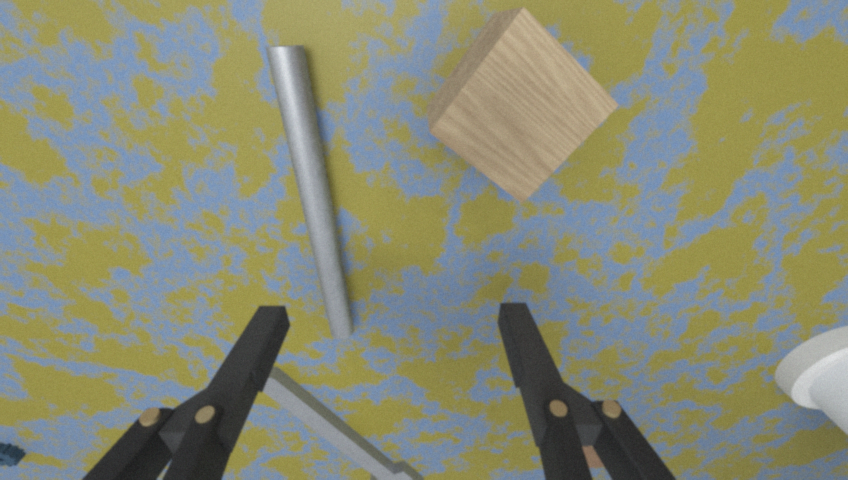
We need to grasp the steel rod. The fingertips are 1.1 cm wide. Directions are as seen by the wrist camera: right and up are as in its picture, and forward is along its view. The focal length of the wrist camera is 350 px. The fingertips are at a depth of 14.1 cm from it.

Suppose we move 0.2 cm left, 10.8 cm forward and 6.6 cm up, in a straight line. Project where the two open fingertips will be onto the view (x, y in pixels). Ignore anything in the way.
(343, 190) and (463, 189)

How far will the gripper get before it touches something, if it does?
About 8.3 cm
